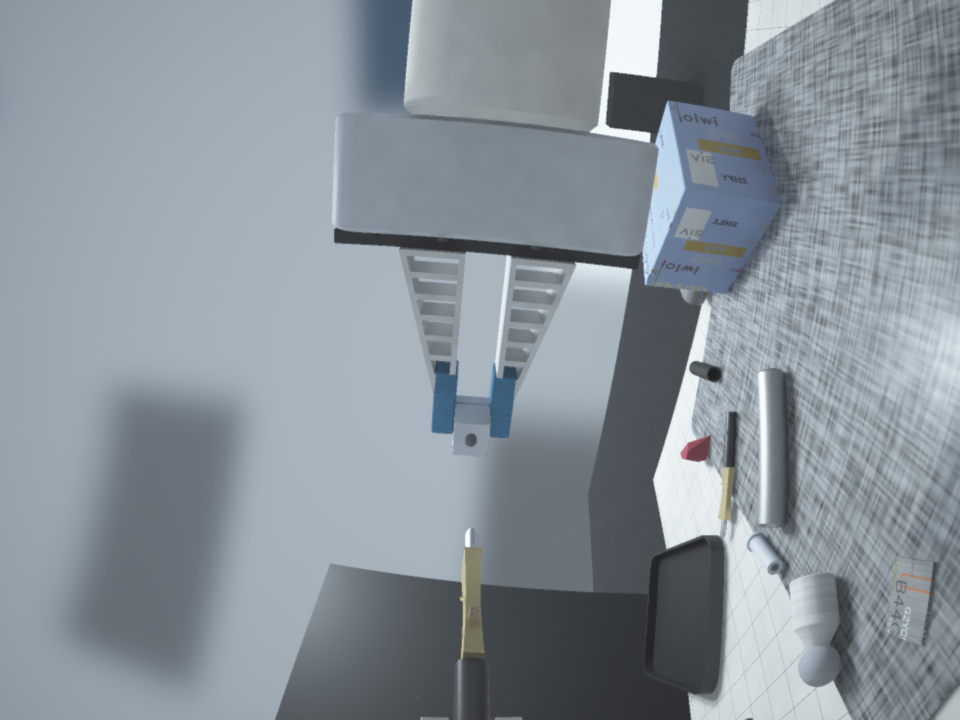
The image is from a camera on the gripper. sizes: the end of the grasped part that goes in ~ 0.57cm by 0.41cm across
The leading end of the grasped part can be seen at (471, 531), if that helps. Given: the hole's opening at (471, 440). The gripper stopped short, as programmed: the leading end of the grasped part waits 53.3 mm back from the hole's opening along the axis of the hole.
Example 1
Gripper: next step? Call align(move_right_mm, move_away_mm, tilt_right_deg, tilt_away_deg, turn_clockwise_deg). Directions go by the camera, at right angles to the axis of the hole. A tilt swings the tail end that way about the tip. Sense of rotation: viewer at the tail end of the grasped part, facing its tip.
align(-0.2, 0.0, 0, 0, 0)
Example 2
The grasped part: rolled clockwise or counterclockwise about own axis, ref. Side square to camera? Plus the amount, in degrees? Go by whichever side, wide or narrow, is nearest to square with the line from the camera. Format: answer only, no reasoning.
Clockwise, 5°
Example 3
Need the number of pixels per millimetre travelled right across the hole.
2.5
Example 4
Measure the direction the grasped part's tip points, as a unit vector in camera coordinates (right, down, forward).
[0.00, -0.44, 0.90]
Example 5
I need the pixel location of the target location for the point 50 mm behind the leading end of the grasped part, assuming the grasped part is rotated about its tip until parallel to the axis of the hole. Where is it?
(471, 661)
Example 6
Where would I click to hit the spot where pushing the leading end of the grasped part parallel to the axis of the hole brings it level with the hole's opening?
(471, 440)
